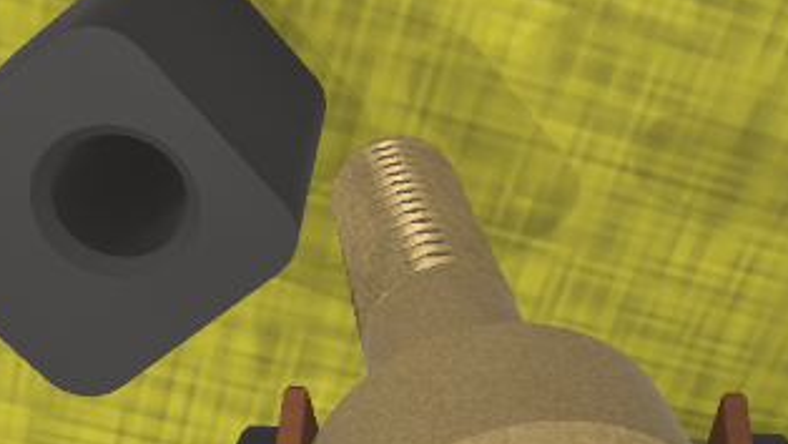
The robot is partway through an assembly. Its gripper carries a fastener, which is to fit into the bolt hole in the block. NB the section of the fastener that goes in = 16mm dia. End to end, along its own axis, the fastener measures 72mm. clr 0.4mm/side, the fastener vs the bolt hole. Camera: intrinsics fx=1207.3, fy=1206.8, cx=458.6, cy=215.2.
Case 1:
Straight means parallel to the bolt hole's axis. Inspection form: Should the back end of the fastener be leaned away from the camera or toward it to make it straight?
The back end should be leaned 3° away from the camera.
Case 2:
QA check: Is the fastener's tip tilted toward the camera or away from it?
The tip is tilted 3° away from the camera.
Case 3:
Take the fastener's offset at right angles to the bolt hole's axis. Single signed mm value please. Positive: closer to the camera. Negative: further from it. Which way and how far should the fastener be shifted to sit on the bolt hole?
-13.4
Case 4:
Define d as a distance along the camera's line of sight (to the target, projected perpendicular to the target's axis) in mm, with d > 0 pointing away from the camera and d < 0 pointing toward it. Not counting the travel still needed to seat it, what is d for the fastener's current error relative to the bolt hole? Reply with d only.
-13.4
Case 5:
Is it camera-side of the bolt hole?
Yes.
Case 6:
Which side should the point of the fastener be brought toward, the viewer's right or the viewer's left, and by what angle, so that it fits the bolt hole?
The viewer's right, 8°
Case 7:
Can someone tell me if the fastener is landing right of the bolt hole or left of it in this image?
It's landing right of it.
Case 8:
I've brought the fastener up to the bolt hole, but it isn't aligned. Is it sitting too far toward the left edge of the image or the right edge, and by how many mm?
The right edge, 31.8 mm
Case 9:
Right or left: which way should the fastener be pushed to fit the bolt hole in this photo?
It should be pushed to the left.
